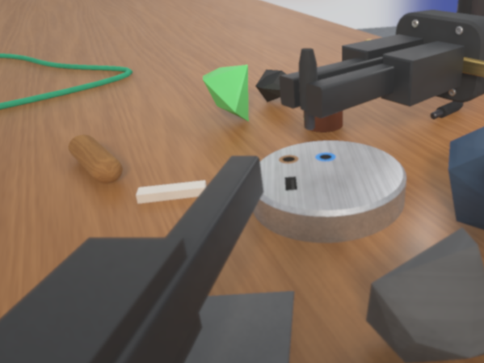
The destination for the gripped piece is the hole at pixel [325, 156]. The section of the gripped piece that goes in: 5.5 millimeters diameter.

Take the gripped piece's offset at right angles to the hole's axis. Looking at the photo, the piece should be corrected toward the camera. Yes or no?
Yes
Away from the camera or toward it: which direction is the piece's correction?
Toward the camera.
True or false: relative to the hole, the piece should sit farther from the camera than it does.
False
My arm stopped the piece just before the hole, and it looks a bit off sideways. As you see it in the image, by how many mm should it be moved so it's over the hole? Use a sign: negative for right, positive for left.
-7.6 mm
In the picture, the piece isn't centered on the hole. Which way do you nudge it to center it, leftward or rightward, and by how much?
Rightward, 7.6 mm
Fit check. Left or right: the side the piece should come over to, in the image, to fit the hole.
Right
